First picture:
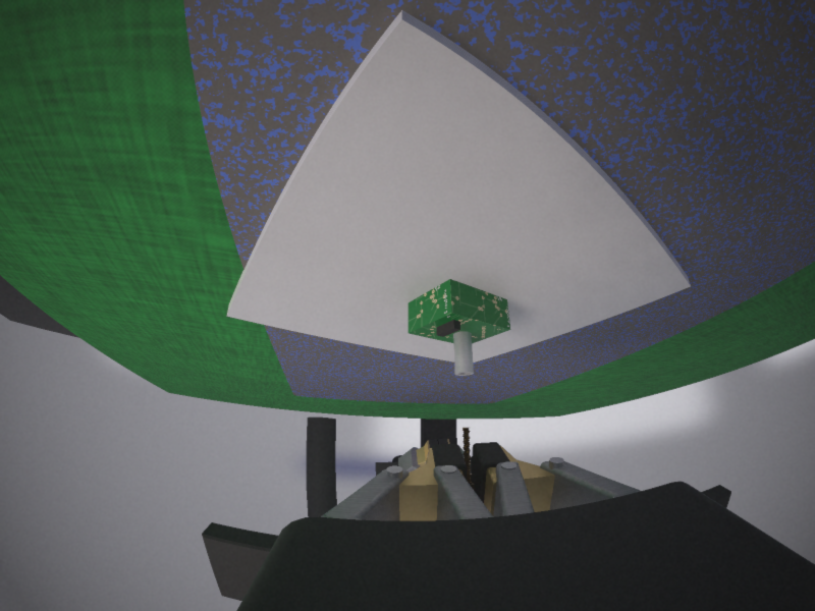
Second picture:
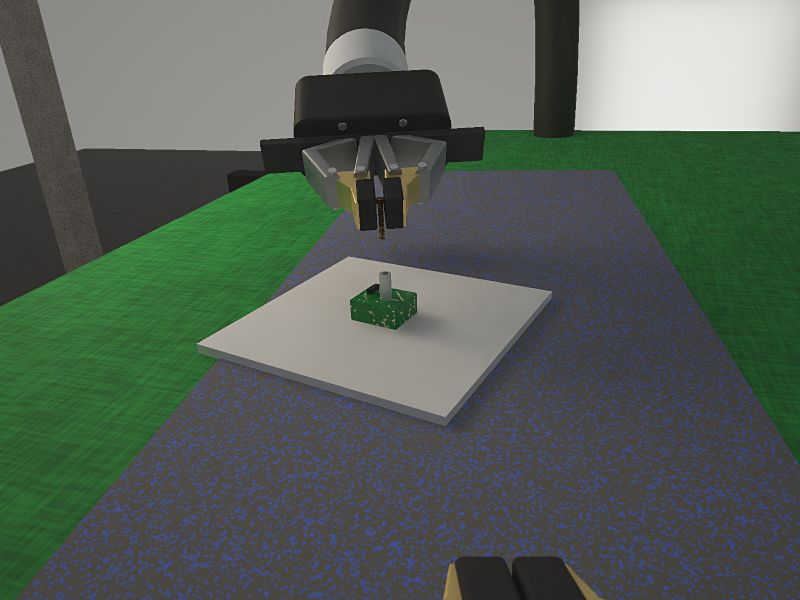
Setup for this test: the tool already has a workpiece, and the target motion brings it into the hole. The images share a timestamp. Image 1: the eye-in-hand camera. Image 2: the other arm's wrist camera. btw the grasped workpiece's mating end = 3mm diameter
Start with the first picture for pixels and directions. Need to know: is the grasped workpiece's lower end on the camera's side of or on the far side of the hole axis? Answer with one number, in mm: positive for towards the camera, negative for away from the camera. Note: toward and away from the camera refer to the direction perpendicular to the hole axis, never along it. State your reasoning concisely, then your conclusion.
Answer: The first picture: leading end at x=466, y=427, hole at x=464, y=373
The second picture: leading end at x=382, y=239, hole at x=384, y=273
Let g be the gap along the axis, d the offset away from the first picture's camera, and s the offset to the right in the first picture
s ≈ -0.1 mm
In the first picture it looks 18.8 mm out along the axis: 0.98 g + 0.21 d = 18.8
In the second picture it looks 18.1 mm out along the axis: 0.93 g - 0.37 d + 0.07 s = 18.1
Solving: g = 19.3 mm, d = -0.5 mm
So: 0.5
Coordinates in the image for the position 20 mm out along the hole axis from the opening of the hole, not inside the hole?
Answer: x=466, y=429
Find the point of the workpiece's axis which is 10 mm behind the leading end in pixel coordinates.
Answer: x=466, y=455
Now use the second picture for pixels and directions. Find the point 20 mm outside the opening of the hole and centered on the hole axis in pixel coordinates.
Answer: x=382, y=238
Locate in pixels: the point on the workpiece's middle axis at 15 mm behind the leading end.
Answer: x=380, y=212
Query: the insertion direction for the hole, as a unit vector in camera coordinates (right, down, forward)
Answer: [0.04, 0.91, 0.42]
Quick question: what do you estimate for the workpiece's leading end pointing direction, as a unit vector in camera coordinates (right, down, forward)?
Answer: [0.04, 0.91, 0.42]
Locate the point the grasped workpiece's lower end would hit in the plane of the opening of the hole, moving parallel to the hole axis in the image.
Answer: x=384, y=273
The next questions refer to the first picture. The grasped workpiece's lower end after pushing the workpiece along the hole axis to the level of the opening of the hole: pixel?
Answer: x=464, y=373
